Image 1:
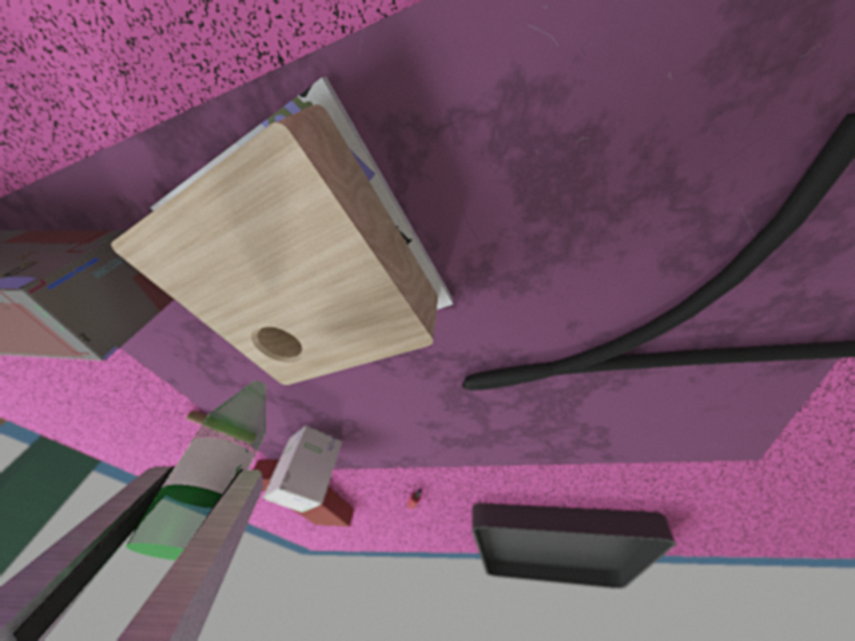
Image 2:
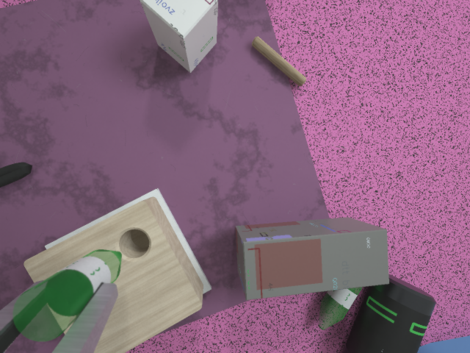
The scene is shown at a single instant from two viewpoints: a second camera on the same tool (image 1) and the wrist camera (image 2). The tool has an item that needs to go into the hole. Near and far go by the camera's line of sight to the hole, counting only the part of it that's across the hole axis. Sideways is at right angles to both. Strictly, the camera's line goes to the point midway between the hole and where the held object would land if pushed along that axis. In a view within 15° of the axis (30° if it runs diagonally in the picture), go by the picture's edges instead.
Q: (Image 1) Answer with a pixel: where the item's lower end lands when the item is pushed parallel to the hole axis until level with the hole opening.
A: (282, 346)

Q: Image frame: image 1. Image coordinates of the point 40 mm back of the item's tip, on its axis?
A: (189, 513)

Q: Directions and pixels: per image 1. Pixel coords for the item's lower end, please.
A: (259, 384)

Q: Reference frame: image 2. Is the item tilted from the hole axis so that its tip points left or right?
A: Right

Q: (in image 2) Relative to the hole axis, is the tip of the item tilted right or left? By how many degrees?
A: Right, 3.8 deg

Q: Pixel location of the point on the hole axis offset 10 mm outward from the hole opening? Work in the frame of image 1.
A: (265, 365)

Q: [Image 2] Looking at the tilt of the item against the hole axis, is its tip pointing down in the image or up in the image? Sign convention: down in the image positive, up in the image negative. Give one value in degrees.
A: -0.6

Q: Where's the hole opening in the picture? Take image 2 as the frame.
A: (133, 244)

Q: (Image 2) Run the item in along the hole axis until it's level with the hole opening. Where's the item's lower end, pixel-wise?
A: (130, 244)

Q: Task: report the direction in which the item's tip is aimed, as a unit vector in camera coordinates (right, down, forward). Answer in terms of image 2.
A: [-0.04, -0.02, 1.00]

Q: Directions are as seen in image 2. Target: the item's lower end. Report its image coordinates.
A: (117, 255)

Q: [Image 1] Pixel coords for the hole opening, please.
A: (278, 345)

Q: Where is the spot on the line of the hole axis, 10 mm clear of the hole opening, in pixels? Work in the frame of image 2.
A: (127, 250)

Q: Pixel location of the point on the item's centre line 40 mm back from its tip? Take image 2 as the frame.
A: (61, 298)
